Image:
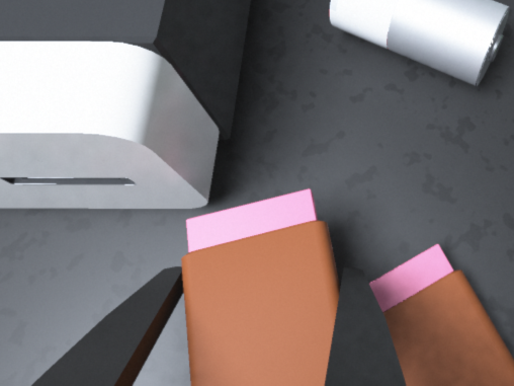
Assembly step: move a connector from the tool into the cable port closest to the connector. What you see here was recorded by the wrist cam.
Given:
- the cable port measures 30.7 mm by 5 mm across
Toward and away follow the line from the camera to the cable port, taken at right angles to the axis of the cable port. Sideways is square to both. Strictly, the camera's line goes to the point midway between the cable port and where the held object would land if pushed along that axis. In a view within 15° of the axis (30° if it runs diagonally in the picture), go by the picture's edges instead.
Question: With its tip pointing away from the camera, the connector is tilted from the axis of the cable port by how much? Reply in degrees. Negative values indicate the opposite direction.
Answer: 7
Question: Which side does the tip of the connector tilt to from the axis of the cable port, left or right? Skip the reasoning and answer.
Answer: Left
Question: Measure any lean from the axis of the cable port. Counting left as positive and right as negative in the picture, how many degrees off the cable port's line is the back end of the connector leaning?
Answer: -13°
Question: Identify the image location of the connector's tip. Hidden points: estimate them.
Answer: (251, 206)
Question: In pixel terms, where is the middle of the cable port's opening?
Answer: (68, 181)
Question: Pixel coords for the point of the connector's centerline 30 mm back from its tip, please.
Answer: (268, 334)
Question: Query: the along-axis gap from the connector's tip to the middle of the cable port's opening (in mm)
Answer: 4.9 mm
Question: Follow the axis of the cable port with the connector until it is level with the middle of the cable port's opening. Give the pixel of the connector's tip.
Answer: (253, 186)
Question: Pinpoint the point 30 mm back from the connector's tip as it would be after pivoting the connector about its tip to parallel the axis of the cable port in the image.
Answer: (234, 339)
